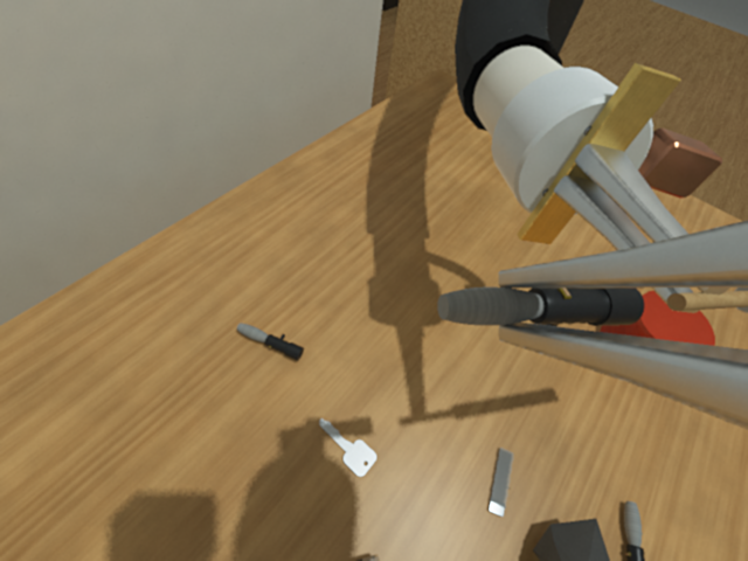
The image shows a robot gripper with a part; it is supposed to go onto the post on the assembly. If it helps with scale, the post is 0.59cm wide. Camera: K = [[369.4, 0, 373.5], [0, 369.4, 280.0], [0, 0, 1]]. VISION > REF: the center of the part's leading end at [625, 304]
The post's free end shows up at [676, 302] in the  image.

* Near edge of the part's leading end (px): [645, 303]
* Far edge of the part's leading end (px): [607, 305]
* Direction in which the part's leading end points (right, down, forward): [0.96, 0.01, 0.27]
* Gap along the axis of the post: 19.9 mm
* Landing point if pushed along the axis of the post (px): [666, 302]

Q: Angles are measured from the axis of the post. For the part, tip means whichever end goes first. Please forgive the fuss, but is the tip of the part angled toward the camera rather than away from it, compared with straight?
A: Yes

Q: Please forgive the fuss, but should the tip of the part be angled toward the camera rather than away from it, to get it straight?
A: No

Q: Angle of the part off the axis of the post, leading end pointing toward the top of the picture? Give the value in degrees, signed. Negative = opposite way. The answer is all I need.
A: -1

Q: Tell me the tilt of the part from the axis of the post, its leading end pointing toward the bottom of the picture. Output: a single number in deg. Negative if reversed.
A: 1

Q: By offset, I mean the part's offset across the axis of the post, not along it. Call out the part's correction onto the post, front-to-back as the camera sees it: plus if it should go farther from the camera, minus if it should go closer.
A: -3.0 mm

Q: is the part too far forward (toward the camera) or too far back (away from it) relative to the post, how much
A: too far back, 3.0 mm
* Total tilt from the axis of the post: 5 degrees
